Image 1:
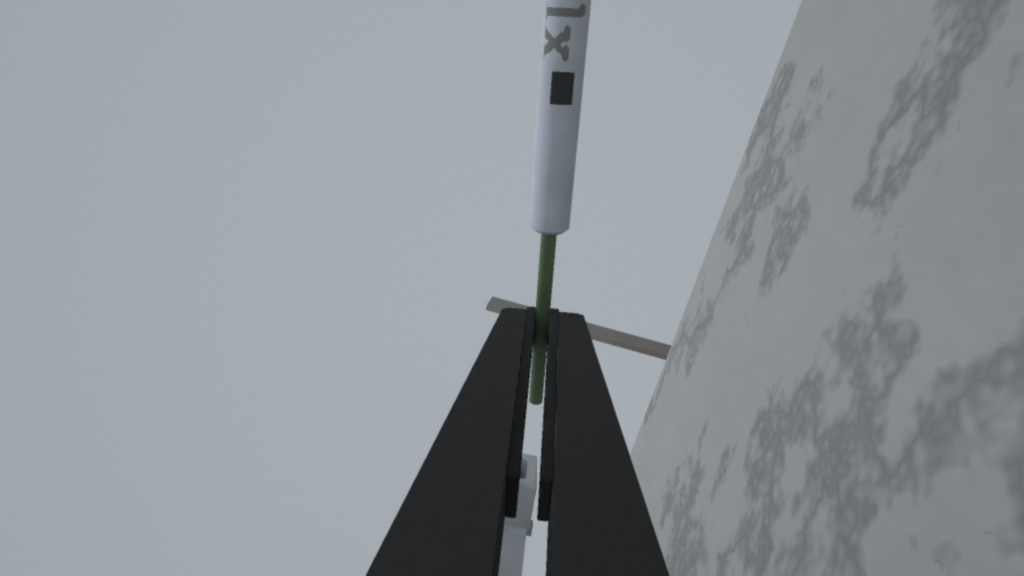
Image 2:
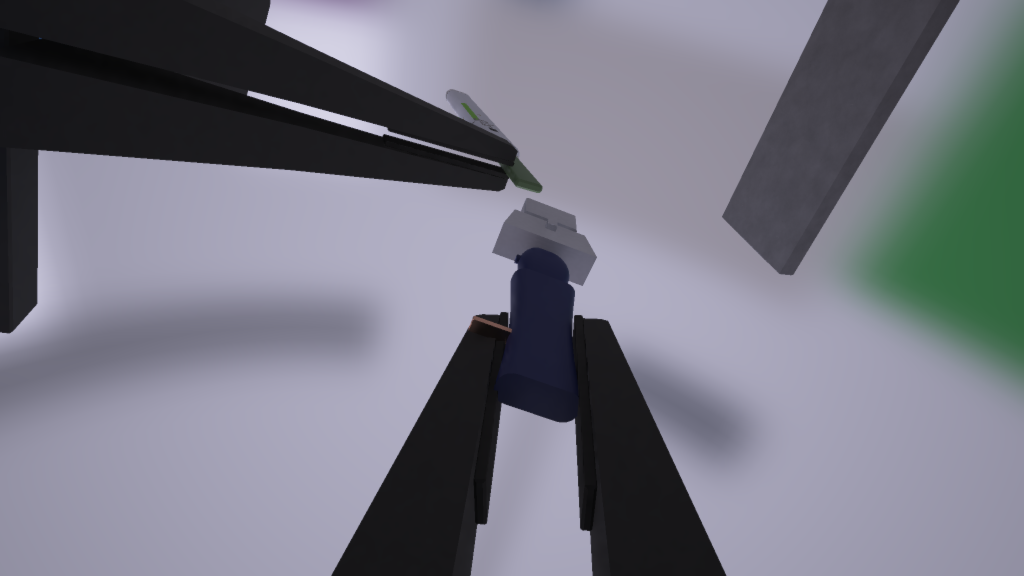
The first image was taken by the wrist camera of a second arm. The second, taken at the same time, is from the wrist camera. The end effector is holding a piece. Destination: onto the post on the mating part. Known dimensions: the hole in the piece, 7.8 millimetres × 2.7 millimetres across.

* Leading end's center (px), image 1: (519, 467)
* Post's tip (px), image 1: (536, 393)
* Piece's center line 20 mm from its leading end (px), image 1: (503, 561)
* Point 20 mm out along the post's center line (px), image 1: (529, 479)
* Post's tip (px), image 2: (529, 186)
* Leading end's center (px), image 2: (545, 219)
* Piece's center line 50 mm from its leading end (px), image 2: (540, 347)
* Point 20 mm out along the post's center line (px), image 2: (552, 215)
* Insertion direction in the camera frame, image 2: [-0.23, -0.47, 0.85]
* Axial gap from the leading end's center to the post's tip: 17.3 mm
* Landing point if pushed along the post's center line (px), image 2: (526, 194)
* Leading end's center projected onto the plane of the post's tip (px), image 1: (524, 392)
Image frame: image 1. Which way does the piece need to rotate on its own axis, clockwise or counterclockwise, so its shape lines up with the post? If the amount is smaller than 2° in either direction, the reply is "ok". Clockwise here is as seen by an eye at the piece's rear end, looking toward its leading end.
ok
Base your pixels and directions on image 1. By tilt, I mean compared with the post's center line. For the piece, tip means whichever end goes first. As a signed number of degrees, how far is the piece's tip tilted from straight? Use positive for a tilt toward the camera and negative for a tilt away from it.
-16°
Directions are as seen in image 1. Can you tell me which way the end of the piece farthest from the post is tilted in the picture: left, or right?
Left
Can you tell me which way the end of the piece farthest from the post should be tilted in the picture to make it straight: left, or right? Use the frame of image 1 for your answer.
Right
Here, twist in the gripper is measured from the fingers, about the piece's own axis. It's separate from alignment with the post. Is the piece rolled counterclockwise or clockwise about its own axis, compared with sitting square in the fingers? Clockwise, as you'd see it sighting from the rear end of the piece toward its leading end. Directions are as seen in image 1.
Clockwise
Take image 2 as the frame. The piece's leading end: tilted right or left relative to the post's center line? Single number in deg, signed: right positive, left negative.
+17
